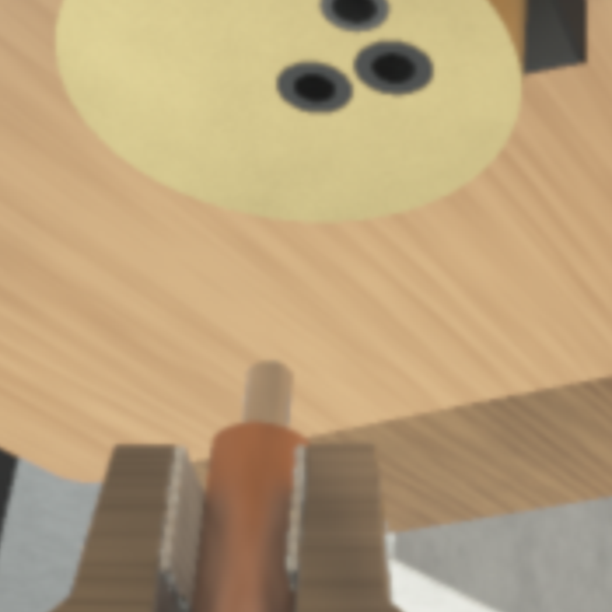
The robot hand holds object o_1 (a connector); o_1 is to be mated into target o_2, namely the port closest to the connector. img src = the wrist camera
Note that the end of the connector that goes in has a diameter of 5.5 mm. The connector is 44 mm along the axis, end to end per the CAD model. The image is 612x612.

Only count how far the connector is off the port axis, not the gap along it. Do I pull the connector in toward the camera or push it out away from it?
Push it out away from the camera, 2.9 mm.

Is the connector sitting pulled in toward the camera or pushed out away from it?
Pulled in toward the camera, 2.9 mm.

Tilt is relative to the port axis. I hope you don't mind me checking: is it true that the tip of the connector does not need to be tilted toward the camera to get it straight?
No

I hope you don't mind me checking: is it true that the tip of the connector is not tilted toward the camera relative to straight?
Yes

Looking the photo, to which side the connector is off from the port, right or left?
Right

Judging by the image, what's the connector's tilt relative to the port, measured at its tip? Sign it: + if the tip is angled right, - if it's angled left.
-3°

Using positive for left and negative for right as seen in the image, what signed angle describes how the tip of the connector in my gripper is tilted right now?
3°
